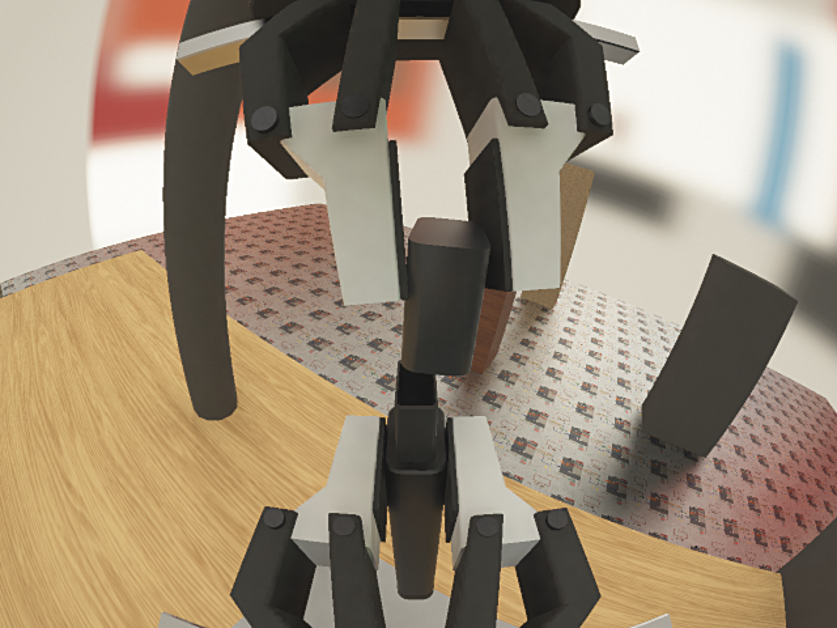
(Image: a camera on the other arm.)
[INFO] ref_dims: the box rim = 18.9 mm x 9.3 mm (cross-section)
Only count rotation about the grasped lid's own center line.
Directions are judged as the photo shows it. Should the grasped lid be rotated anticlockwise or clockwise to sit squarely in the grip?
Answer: Anticlockwise
